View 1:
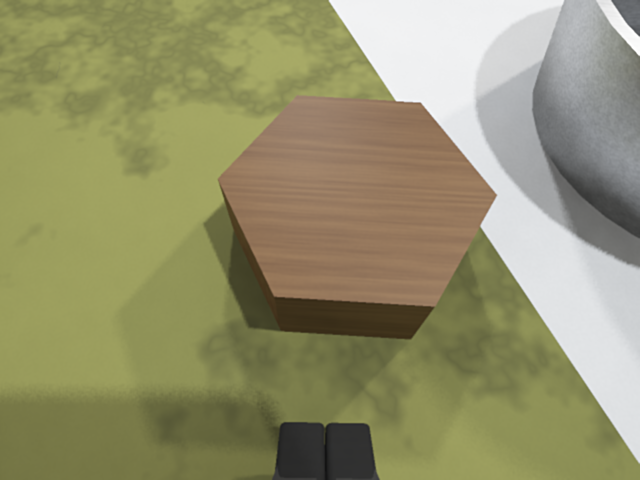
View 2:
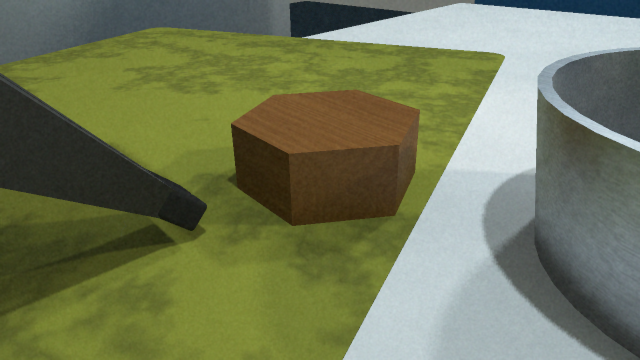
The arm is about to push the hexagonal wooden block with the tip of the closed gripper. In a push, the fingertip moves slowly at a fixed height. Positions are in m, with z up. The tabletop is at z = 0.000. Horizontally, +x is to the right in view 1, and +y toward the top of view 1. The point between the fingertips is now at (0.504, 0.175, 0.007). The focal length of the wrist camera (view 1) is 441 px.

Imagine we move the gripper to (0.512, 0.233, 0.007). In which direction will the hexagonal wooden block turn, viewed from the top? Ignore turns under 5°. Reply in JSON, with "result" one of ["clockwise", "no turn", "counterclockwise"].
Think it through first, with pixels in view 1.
The push goes from (324, 438) to (355, 209).
In view 1, it goes mostly up.
The center of mass is at (352, 214). Projected to the push's height, it's at (351, 224).
The push's line passes through the center of mass.
Pushing up, through the center of mass, slides it with almost no turn.
Answer: {"result": "no turn"}

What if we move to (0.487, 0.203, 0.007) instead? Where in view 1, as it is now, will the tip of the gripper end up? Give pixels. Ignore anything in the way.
(256, 313)
